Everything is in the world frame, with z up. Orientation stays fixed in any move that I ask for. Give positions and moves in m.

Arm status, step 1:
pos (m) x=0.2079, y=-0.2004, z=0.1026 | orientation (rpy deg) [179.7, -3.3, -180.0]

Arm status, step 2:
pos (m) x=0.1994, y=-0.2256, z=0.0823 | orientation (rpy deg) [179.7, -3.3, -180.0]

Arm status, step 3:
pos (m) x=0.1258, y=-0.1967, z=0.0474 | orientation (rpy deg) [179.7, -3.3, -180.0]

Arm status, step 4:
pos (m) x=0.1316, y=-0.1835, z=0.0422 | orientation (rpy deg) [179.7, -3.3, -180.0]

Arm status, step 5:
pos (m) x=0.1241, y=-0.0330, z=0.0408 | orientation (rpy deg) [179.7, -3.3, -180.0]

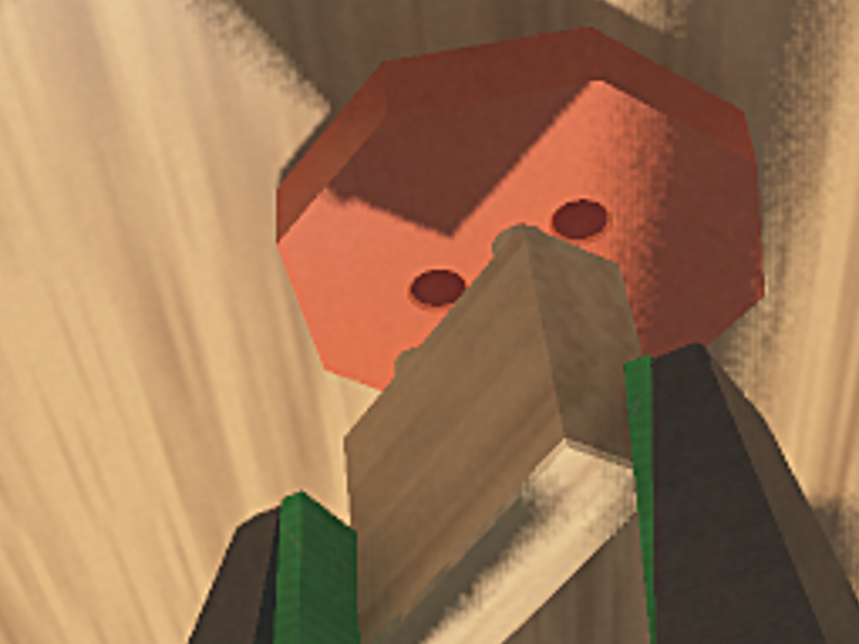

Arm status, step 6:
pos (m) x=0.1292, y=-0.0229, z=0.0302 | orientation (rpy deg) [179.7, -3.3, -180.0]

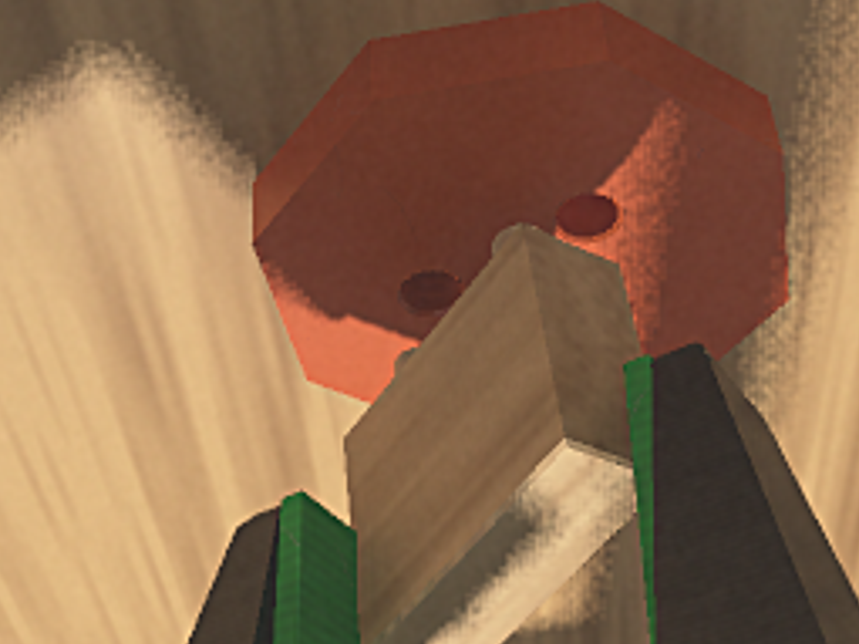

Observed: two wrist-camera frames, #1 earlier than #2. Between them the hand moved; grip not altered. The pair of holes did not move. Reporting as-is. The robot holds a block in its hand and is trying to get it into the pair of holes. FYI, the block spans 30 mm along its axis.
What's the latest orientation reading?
[179.7, -3.3, -180.0]
